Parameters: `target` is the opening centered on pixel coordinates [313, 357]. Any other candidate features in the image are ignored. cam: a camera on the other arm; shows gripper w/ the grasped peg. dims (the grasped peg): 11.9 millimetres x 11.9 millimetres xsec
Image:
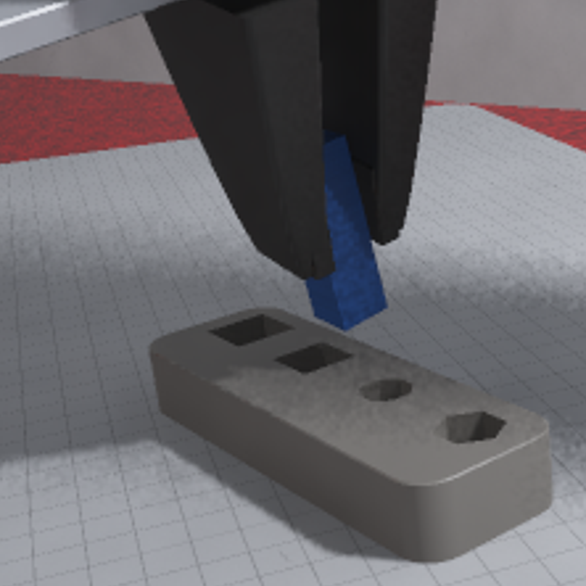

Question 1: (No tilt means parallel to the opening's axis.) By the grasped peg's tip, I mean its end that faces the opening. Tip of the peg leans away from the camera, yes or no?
Yes
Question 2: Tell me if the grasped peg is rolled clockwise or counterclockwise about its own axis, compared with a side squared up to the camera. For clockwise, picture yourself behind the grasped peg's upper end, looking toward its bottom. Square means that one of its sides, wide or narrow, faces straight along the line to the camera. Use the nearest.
Counterclockwise
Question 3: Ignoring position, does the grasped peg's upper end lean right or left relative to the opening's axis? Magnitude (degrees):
Left, 7°
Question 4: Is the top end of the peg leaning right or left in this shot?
Left.
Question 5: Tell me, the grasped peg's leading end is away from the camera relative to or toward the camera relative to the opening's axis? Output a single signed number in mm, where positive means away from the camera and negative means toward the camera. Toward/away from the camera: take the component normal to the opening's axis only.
-5
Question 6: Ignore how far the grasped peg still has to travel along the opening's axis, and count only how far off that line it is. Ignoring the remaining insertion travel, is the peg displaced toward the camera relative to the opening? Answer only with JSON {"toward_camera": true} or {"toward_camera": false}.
{"toward_camera": true}
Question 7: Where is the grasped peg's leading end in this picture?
[351, 312]
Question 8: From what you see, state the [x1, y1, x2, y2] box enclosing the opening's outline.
[272, 342, 355, 374]
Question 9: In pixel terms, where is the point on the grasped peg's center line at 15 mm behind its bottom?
[335, 252]
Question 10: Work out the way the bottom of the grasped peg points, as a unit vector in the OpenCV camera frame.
[0.16, 0.86, 0.49]
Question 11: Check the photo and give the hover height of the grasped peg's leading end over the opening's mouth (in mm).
11 mm
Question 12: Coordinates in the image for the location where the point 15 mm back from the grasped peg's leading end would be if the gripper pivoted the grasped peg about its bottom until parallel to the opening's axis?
[343, 248]
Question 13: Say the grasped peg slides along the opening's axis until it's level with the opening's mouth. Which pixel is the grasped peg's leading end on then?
[357, 359]
